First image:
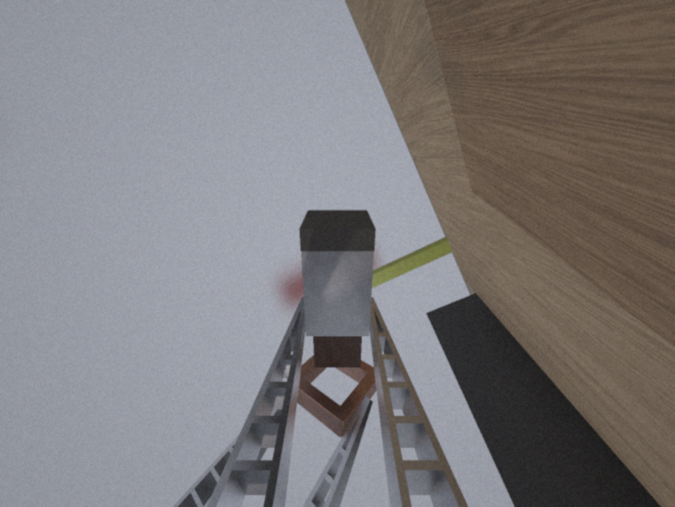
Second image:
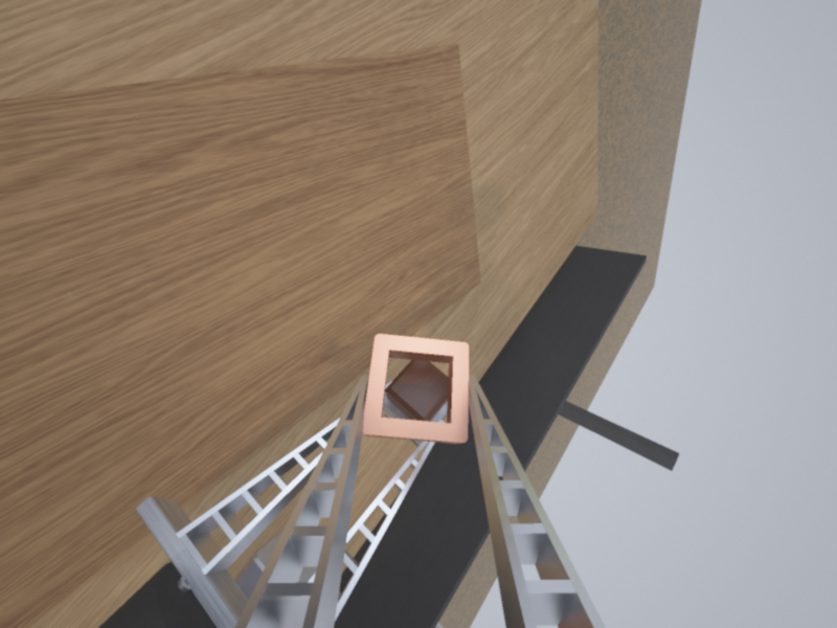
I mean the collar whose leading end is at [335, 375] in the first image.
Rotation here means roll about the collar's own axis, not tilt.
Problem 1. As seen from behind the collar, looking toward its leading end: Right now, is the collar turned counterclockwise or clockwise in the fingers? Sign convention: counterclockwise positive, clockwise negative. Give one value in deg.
-5
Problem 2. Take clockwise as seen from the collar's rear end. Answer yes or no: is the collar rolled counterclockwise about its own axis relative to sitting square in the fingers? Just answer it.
No
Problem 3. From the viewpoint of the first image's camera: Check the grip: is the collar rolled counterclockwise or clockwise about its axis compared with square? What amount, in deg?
Counterclockwise, 5 degrees
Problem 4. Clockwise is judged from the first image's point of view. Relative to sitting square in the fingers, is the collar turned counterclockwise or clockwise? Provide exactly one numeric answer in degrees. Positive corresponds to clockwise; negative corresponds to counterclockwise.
-5
